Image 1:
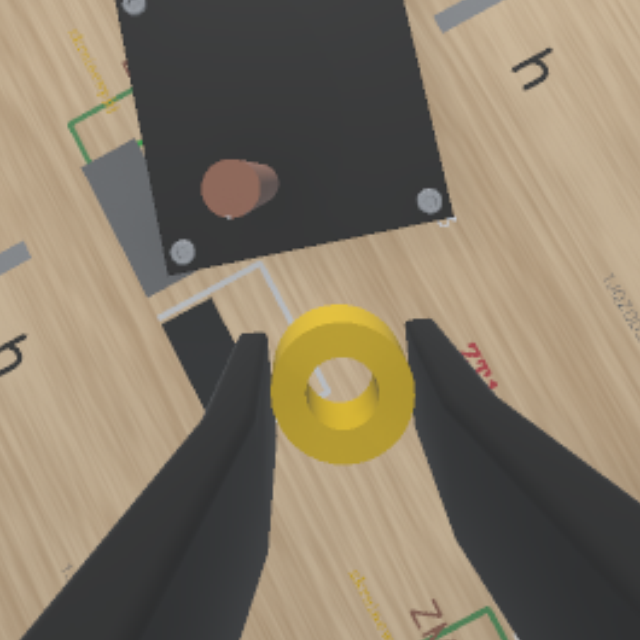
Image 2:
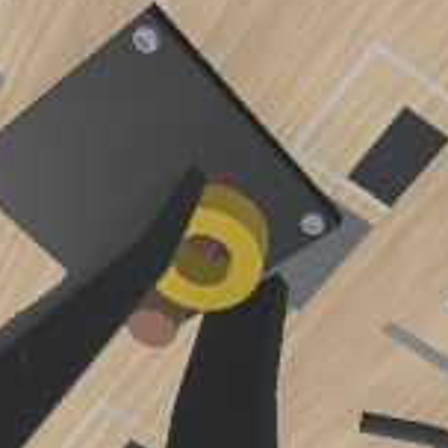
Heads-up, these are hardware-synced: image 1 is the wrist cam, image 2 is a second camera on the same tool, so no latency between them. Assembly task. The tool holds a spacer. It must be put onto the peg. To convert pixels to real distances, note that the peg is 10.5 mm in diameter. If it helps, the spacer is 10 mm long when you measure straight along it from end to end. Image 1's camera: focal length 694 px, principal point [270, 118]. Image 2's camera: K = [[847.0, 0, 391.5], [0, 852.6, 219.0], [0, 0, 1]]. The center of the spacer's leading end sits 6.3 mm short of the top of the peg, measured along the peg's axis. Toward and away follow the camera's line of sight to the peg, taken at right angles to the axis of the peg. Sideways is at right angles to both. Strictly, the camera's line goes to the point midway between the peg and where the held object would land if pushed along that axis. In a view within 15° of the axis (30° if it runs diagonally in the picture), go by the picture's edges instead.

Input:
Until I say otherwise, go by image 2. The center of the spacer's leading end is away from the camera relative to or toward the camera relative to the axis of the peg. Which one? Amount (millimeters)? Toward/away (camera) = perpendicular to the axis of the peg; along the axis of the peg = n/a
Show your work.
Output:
Leading end at [212, 234], peg at [151, 329]
Gap along the axis ≈ 6.3 mm
Pushed straight on, it lands at [220, 217]
Its miss has a component of 130.4 px toward the camera
Scale that way ≈ 3.74 px/mm
Offset = 130.4 / 3.74 = 34.9 mm
Answer: toward, 34.9 mm
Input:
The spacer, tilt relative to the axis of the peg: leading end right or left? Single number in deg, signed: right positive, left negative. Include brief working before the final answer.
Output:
Leading end at [212, 234]
10 mm back along its center line: [202, 261]
If it were straight, that would be at [198, 264]
The difference has a component of 2.4 px right
At about 5.58 px/mm, that's 2.4 / 5.58 = 0.4 mm
Its rear end leans asin(0.4 / 10) = 2° that way, so its leading end points left
Answer: -2
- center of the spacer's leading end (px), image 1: [338, 369]
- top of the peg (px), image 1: [230, 188]
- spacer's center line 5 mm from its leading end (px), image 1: [340, 381]
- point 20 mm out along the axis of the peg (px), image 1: [214, 191]
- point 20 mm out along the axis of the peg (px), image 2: [119, 393]
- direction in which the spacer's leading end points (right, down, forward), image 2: [0.00, -0.48, 0.88]
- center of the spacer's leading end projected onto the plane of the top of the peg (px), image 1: [337, 359]
